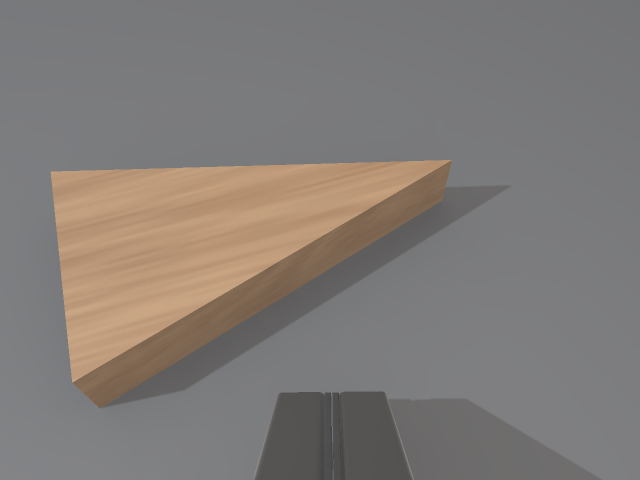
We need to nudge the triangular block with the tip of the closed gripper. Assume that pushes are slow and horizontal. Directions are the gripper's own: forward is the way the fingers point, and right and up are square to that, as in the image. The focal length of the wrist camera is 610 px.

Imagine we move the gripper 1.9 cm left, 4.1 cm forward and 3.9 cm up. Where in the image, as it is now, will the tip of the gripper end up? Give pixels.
(251, 198)

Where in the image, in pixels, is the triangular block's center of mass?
(206, 247)

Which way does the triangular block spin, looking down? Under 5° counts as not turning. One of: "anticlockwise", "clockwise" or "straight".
anticlockwise
